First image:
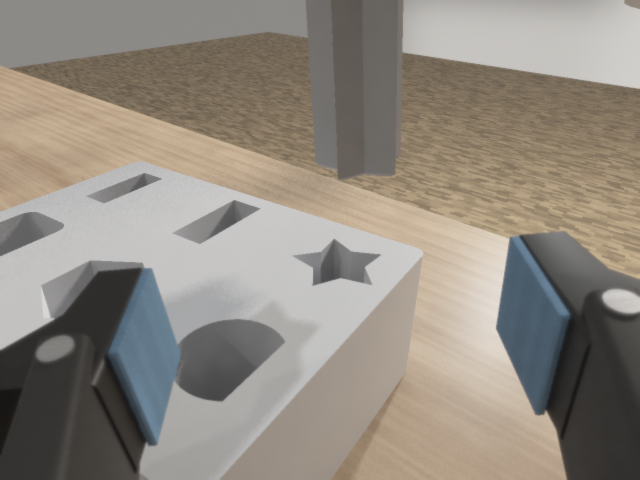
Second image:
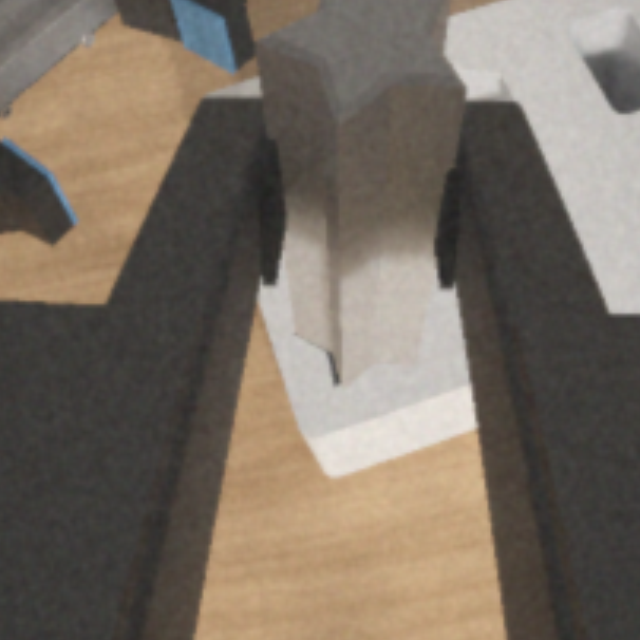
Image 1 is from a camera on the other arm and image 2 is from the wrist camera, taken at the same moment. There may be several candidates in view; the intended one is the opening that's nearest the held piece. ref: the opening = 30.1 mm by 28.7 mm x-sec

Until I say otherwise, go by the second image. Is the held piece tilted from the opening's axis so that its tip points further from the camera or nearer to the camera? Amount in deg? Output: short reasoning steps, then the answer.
If it were straight, the held piece would be seen about 20° from end-on
It's seen about 21° from end-on
Its rear end leans 21 - 20 = 1° further from the camera, so its tip points nearer to the camera
Final answer: Nearer, 1 degree

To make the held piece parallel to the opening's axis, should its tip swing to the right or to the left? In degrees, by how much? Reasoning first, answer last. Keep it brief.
Tip at (360, 334)
50 mm back along its center line: (363, 228)
If it were straight, that would be at (339, 236)
The difference has a component of 25.5 px to the right
At about 5.82 px/mm, that's 25.5 / 5.82 = 4.4 mm
Its rear end leans asin(4.4 / 50) = 5° that way, so its tip points to the left
Final answer: Right, 5 degrees

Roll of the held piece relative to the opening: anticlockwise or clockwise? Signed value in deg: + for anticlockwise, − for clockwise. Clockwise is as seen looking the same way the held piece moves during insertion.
2

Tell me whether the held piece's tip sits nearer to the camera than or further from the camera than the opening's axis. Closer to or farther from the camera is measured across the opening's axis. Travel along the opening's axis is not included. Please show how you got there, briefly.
The second image: tip at (360, 334), opening at (353, 331)
The first image: tip at (360, 167), opening at (338, 262)
Let g be the gap along the axis, d the offset away from the second image's camera, and s the offset to the right in the second image
s ≈ 1.5 mm
In the second image it looks -0.9 mm out along the axis: 0.35 g + 0.94 d - 0.01 s = -0.9
In the first image it looks 29.9 mm out along the axis: 0.84 g - 0.43 d + 0.31 s = 29.9
Solving: g = 29.0 mm, d = -11.7 mm
Final answer: Nearer

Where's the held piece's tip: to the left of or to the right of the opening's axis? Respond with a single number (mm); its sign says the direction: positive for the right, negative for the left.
1.5

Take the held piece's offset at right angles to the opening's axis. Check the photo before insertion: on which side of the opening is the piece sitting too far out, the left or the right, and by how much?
The right, 1.5 mm
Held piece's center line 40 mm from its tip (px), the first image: (357, 28)
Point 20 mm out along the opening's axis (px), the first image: (340, 207)
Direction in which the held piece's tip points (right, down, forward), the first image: [0.06, 0.89, 0.46]
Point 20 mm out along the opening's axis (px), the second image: (346, 303)
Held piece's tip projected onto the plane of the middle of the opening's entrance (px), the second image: (369, 372)
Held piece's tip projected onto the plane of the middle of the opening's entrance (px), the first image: (355, 247)

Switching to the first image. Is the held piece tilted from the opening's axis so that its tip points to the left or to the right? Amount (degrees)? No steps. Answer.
Right, 5 degrees

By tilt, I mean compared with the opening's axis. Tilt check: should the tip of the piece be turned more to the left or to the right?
left
